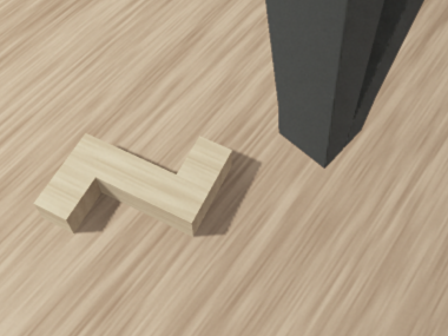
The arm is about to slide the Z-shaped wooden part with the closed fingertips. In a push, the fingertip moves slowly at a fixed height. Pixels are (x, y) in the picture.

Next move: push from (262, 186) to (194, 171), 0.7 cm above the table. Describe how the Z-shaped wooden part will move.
It slides, and turns counterclockwise by about 10° (seen from above).
